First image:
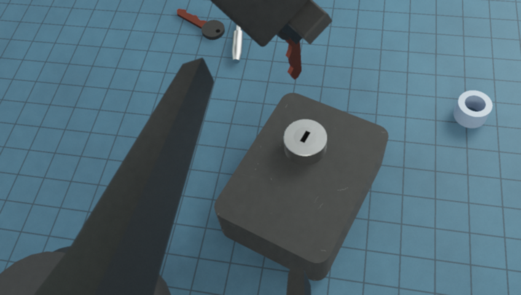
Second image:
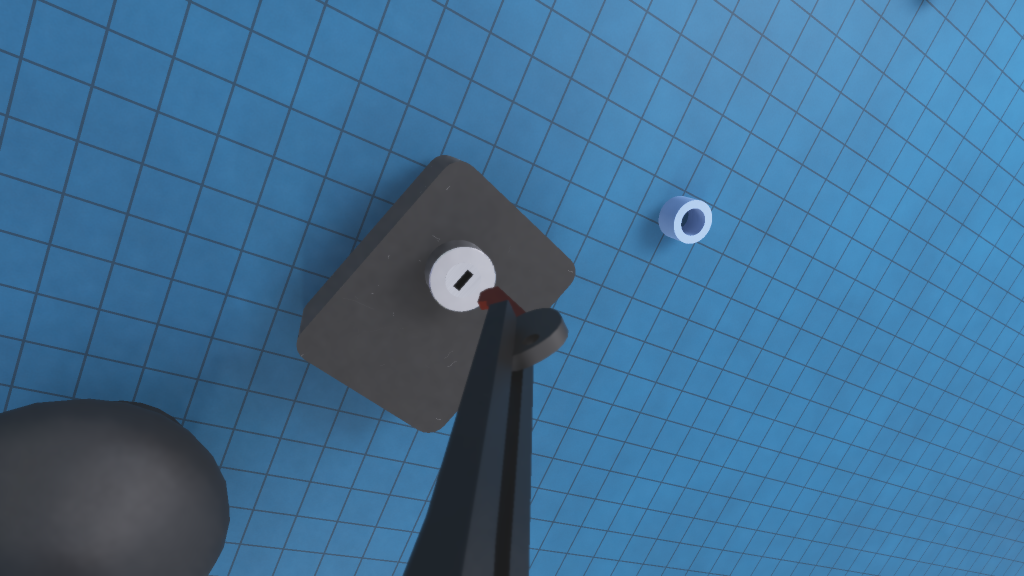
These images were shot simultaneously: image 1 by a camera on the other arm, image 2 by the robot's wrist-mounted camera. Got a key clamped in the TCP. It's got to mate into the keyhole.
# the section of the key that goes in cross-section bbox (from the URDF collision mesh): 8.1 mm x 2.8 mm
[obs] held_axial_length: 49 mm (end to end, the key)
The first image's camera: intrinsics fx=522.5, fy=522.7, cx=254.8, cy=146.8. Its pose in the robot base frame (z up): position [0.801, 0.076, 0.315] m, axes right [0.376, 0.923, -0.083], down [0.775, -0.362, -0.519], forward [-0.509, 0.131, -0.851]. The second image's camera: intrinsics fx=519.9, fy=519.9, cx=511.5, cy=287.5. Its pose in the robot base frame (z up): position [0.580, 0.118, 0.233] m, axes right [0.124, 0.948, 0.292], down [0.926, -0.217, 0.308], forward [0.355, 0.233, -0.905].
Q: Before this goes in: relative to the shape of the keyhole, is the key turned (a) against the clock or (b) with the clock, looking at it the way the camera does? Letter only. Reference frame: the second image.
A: b
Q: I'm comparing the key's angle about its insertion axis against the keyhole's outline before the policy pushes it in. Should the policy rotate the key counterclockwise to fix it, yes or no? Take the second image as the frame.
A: Yes.
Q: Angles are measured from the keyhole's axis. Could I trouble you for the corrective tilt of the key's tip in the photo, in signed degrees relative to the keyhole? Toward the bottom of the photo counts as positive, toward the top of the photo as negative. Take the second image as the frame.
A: -4°
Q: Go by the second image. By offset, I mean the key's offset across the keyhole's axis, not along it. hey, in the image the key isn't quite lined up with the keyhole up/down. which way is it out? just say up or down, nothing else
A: up
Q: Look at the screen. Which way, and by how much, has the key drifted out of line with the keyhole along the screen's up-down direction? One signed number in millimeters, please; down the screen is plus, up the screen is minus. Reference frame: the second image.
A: -10.1 mm
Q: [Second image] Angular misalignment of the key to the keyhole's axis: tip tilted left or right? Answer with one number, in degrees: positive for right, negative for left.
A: 1
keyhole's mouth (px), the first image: [305, 136]
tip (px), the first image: [294, 77]
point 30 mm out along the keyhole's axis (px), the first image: [305, 108]
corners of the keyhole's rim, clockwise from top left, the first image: [305, 130], [310, 132], [304, 143], [299, 141]
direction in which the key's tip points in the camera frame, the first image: [0.11, 0.57, 0.81]
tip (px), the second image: [485, 294]
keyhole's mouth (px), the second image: [463, 280]
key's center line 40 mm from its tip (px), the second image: [526, 338]
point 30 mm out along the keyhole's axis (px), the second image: [481, 306]
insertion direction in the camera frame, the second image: [-0.29, -0.31, 0.91]
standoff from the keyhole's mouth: 46.1 mm
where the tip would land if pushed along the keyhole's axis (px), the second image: [455, 255]
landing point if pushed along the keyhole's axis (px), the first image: [296, 124]
